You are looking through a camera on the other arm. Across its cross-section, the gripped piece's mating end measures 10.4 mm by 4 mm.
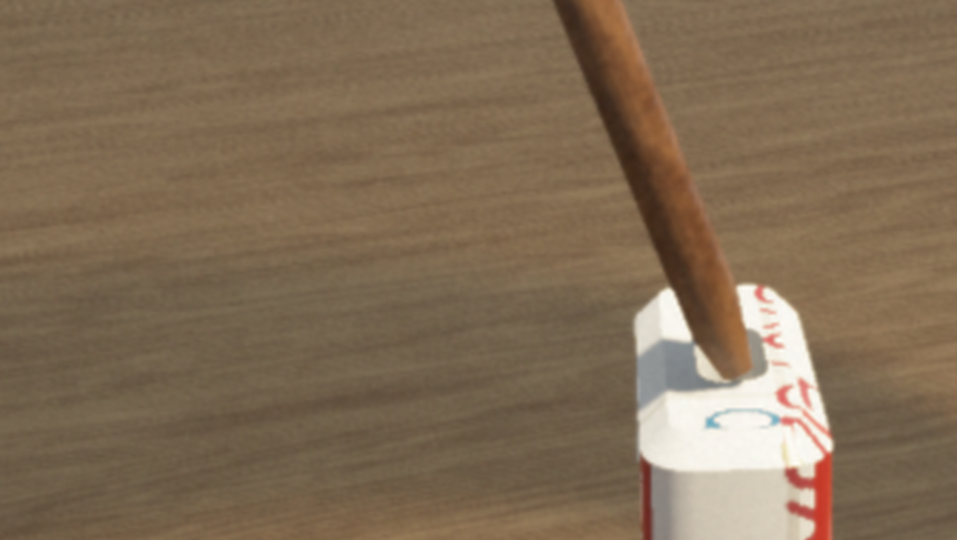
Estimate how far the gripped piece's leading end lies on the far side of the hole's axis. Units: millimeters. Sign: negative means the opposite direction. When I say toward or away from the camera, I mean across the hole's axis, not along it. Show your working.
Leading end at (736, 364), hole at (731, 352)
Gap along the axis ≈ 0.8 mm
Pushed straight in, it lands at (736, 374)
Its miss has a component of 21.9 px nearer to the camera
Scale that way ≈ 5.14 px/mm
Offset = 21.9 / 5.14 = 4.3 mm
Answer: -4.3
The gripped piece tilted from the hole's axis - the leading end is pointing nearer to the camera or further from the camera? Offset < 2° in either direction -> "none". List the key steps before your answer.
If it were straight, the gripped piece would be seen about 68° from end-on
It's seen about 73° from end-on
Its back end leans 73 - 68 = 5° further from the camera, so its leading end points nearer to the camera
Answer: nearer
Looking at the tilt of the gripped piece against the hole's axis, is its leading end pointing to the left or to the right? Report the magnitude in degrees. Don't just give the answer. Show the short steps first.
Leading end at (736, 364)
20 mm back along its center line: (634, 114)
If it were straight, that would be at (733, 100)
The difference has a component of 100.3 px to the left
At about 14.08 px/mm, that's 100.3 / 14.08 = 7.1 mm
Its back end leans asin(7.1 / 20) = 21° that way, so its leading end points to the right
Answer: 21° right
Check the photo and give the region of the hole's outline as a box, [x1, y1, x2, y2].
[694, 325, 769, 382]
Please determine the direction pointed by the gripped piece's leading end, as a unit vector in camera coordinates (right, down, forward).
[0.36, 0.92, 0.17]
